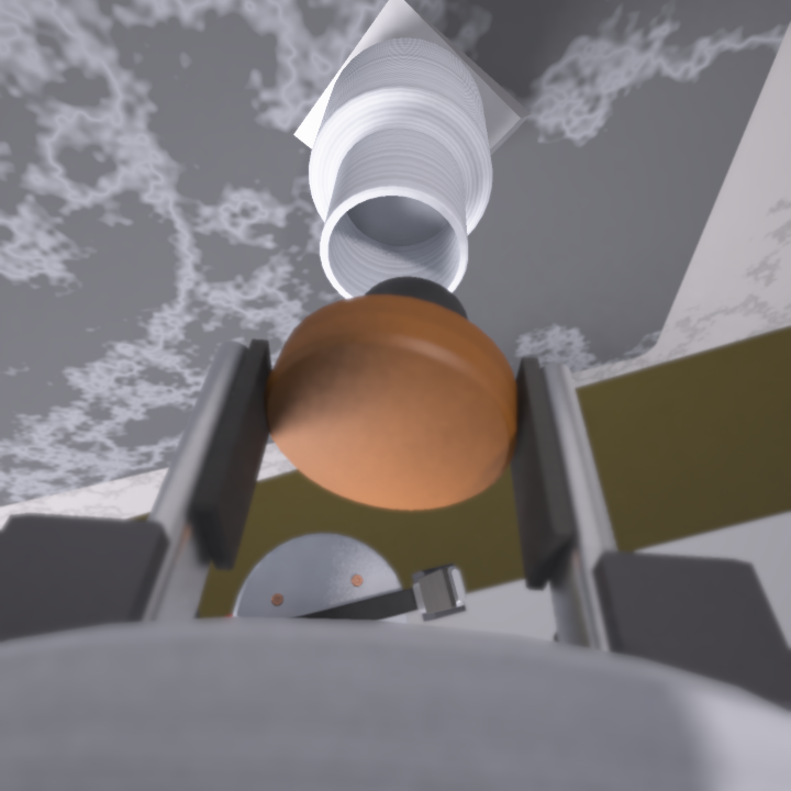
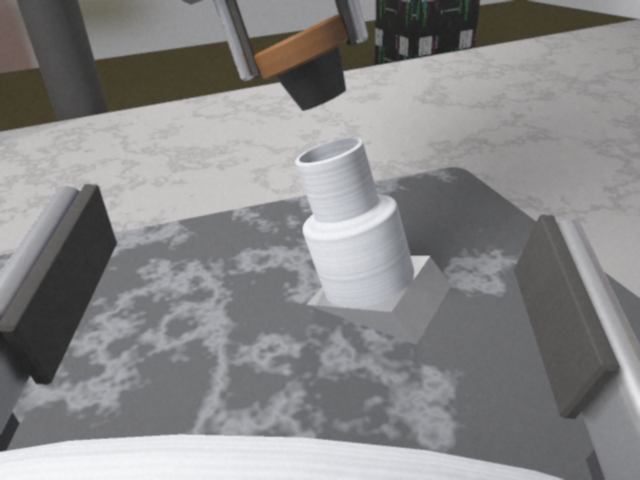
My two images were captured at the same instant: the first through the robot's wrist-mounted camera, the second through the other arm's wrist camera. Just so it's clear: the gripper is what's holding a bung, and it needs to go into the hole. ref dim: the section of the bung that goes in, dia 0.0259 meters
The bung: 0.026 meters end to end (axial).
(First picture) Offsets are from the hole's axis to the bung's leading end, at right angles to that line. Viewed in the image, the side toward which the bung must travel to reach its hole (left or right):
Left
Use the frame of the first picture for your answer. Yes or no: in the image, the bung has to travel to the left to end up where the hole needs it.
Yes
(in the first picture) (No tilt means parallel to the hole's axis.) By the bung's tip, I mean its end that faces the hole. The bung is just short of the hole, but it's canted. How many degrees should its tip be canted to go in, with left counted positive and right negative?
+7°
